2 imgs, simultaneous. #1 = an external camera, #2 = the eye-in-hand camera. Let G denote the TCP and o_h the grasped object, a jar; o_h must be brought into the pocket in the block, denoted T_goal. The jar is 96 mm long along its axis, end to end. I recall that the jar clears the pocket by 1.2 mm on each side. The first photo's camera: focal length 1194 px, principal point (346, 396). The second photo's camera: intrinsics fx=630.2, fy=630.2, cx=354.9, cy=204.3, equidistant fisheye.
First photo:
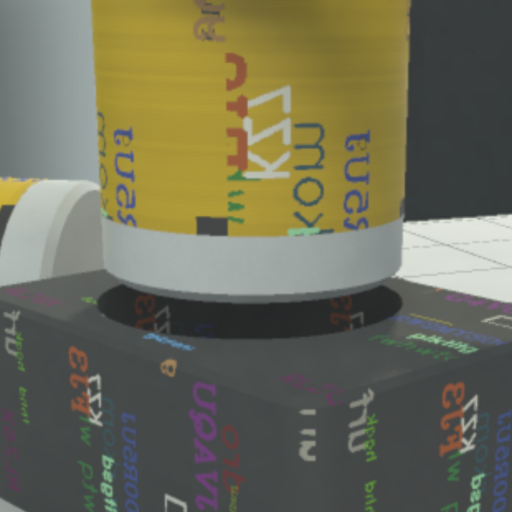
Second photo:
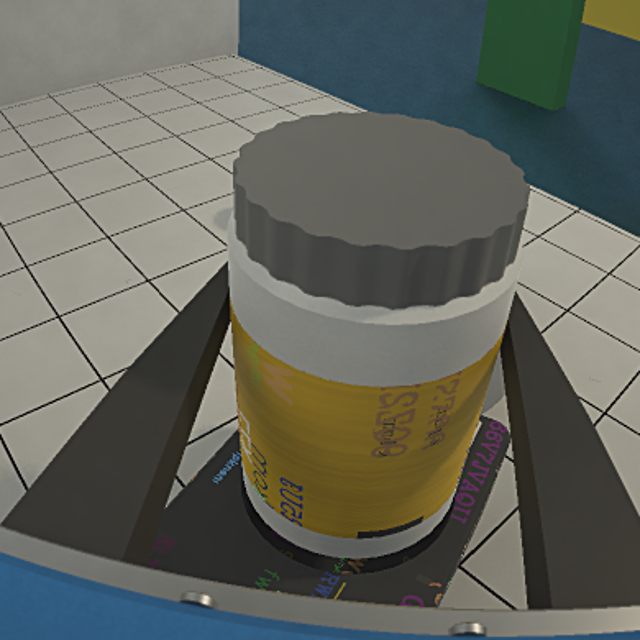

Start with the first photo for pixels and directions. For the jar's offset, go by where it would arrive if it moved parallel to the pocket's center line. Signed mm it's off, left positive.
-1 mm

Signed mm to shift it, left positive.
1 mm

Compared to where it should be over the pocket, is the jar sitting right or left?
right
